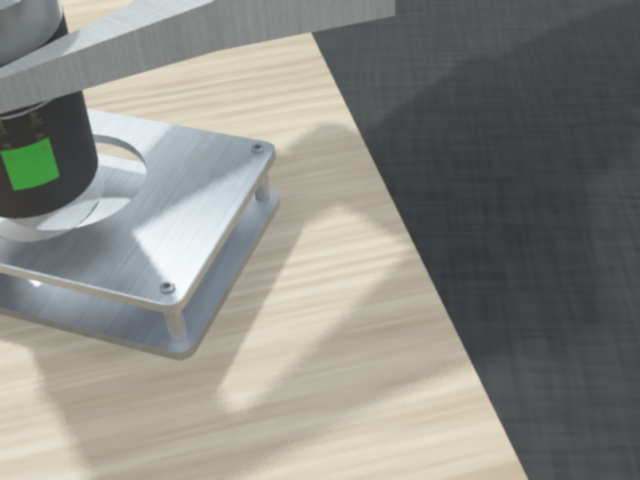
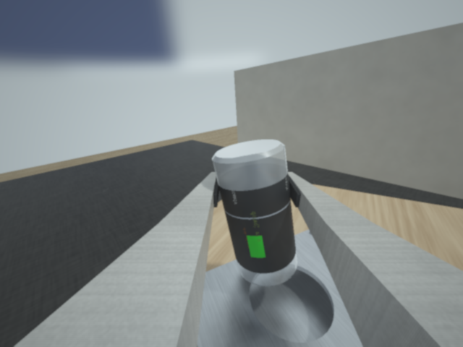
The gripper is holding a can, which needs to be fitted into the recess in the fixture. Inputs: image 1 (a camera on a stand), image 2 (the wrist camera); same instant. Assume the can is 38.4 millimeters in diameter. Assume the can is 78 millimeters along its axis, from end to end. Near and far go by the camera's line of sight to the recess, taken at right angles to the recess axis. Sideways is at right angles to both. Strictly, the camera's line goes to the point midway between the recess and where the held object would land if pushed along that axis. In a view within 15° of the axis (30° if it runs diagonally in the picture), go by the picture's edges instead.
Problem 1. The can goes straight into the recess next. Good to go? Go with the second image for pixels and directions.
No. Tilt the can's tail end 8° right, pivoting on its bottom. Shift the can 14 mm right and 13 mm closer to the camera. Then slide it straight in.
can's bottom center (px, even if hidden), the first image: (38, 195)
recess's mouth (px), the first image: (70, 179)
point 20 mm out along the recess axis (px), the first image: (55, 127)
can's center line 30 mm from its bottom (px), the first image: (13, 119)
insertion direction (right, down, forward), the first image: [0.04, 0.73, 0.68]
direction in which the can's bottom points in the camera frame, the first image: [-0.02, 0.64, 0.77]
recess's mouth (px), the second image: (289, 295)
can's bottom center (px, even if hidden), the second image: (266, 262)
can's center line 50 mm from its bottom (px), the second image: (255, 195)
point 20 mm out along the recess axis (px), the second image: (290, 270)
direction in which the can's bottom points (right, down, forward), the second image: [0.19, 0.93, 0.32]
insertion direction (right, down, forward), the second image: [0.07, 0.92, 0.37]
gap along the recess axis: 9 mm
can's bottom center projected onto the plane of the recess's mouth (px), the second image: (266, 273)
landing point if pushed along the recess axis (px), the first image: (46, 219)
